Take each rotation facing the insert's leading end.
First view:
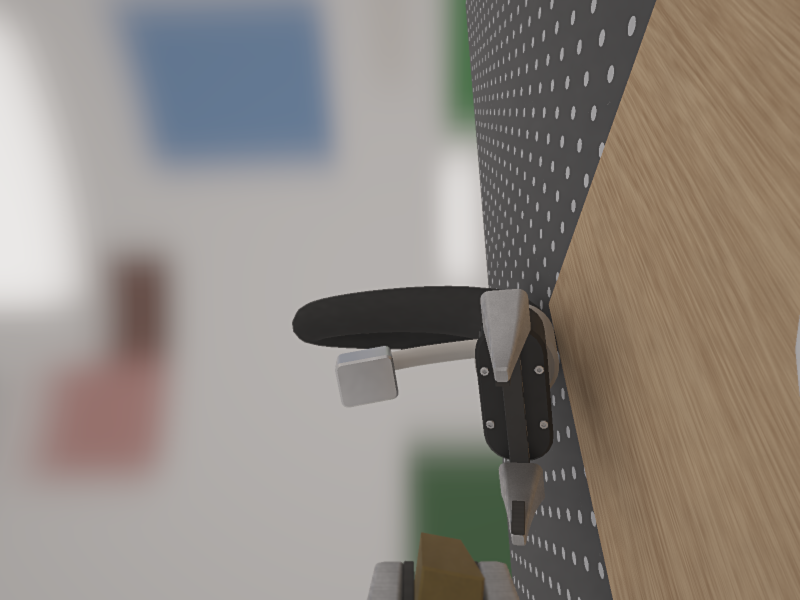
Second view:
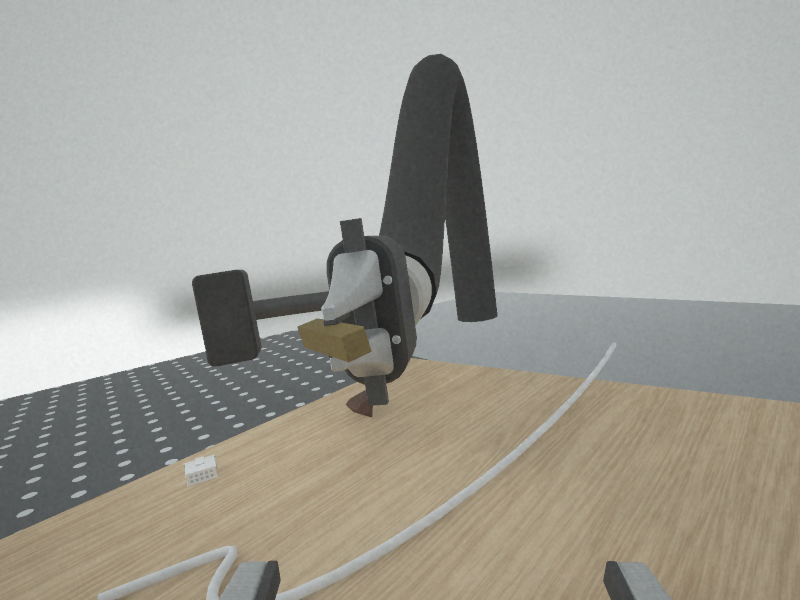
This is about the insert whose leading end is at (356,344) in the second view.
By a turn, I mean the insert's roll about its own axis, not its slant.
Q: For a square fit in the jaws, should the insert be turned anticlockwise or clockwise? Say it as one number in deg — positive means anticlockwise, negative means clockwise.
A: -10
